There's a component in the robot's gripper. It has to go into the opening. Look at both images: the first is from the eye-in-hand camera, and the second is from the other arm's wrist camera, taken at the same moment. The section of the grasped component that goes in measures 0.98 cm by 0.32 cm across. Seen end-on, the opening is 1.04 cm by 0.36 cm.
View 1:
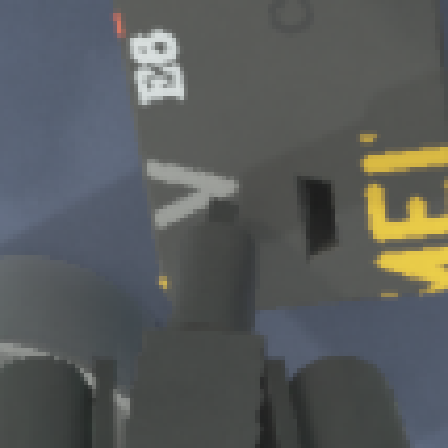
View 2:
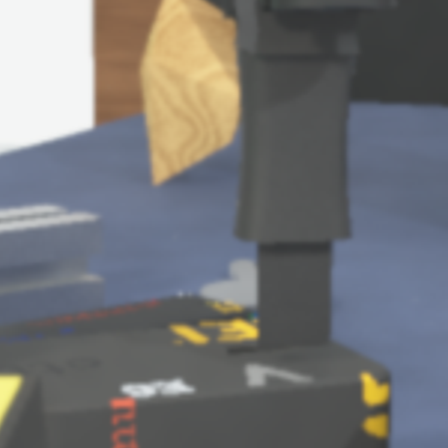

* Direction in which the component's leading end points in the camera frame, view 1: [0.12, -0.33, 0.94]
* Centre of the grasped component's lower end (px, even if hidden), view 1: (224, 233)
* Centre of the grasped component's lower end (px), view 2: (290, 344)
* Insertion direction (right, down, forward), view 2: [0.00, 0.97, 0.23]
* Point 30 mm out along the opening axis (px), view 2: (261, 122)
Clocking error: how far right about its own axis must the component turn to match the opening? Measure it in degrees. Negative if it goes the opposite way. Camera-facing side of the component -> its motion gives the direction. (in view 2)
10
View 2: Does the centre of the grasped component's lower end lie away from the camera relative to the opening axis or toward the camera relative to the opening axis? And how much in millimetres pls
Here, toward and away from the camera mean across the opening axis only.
Toward, 10.3 mm
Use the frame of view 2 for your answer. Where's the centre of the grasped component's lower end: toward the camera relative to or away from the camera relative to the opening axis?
Toward
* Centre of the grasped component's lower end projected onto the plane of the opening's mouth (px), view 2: (290, 365)
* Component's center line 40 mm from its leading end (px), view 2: (295, 29)
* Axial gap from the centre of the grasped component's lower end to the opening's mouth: 2.8 mm
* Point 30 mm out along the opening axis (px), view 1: (319, 333)
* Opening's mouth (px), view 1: (319, 217)
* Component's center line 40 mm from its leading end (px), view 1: (201, 406)
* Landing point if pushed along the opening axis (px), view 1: (225, 223)
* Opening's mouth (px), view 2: (260, 347)
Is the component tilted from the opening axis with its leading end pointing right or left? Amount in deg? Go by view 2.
Left, 1 deg
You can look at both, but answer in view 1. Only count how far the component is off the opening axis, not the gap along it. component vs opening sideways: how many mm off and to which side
10.9 mm, left
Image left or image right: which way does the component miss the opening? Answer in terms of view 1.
Image left
